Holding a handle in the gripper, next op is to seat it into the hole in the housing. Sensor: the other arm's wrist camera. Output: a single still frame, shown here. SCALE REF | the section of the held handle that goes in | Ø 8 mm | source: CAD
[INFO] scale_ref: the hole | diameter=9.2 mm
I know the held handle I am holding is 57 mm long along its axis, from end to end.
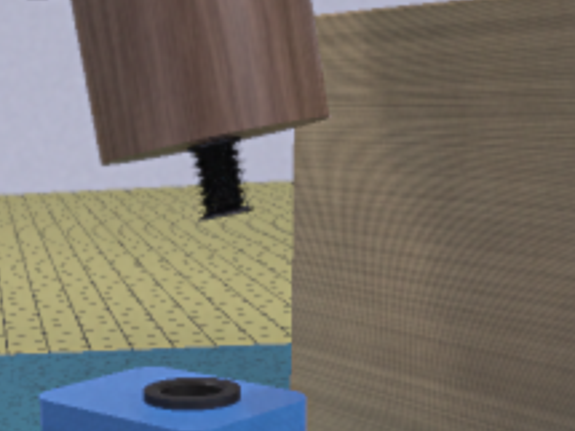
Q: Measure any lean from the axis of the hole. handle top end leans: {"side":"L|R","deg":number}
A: {"side":"L","deg":9}
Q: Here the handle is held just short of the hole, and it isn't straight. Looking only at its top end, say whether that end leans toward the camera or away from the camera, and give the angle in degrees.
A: Away from the camera, 5°
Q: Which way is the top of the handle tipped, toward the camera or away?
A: away
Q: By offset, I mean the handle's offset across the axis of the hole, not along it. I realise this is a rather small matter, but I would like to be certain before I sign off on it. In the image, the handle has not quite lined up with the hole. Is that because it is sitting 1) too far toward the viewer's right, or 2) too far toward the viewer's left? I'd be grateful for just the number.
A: 1
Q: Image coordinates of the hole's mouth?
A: (191,388)
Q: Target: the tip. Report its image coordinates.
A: (226,216)
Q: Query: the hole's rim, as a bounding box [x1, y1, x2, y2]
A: [160, 380, 223, 395]
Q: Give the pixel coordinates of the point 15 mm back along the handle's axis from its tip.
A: (207,105)
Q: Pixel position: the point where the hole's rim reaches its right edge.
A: (223,387)
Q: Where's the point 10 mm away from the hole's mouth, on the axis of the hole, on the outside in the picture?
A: (190,320)
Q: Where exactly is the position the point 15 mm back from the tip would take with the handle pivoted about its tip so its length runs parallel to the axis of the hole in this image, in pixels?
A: (225,102)
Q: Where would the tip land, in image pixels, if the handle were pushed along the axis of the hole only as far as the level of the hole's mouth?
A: (227,388)
